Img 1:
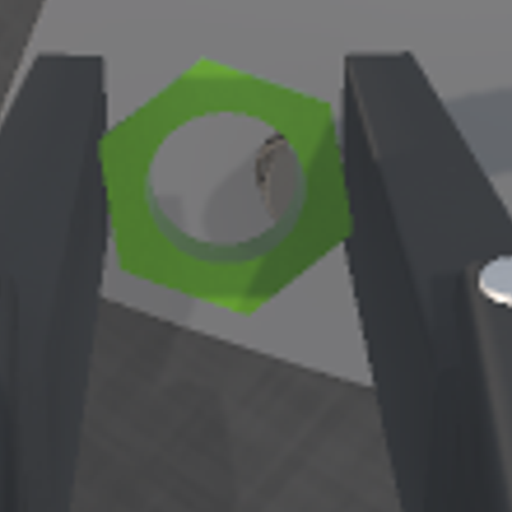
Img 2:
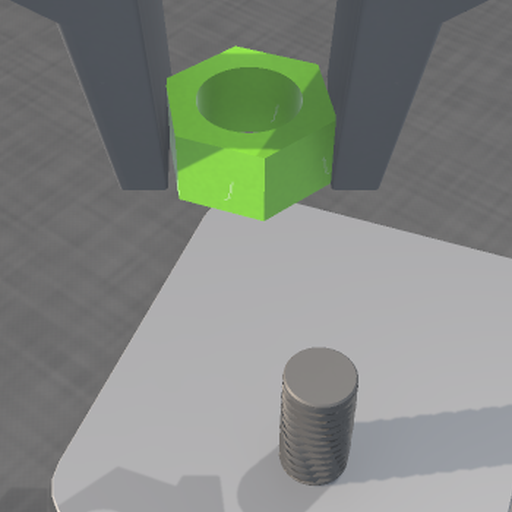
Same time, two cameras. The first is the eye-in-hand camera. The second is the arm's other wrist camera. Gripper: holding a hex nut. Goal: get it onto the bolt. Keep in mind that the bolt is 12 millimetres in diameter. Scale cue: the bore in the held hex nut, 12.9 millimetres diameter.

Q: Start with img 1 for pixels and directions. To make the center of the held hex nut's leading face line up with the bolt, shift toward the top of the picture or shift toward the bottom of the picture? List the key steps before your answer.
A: Leading end at (223, 175), bolt at (312, 187)
Gap along the axis ≈ 37.1 mm
Pushed straight on, it lands at (219, 140)
Its miss has a component of 48.6 px toward the top of the picture
Scale that way ≈ 8.25 px/mm
Offset = 48.6 / 8.25 = 5.9 mm
=> down
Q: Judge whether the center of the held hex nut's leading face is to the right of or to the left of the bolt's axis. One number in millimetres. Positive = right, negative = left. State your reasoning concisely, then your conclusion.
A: Leading end at (223, 175), bolt at (312, 187)
Gap along the axis ≈ 37.1 mm
Pushed straight on, it lands at (219, 140)
Its miss has a component of 93.7 px left
Scale that way ≈ 8.57 px/mm
Offset = 93.7 / 8.57 = 10.9 mm
=> -10.9
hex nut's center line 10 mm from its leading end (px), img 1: (225, 188)
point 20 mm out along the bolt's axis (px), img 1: (328, 210)
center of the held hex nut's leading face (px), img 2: (249, 163)
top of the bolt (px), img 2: (320, 375)
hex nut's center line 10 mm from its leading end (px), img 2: (249, 100)
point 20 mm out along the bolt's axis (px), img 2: (328, 287)
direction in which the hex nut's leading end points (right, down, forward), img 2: [0.00, 0.66, 0.75]
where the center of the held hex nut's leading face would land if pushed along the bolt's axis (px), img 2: (249, 344)
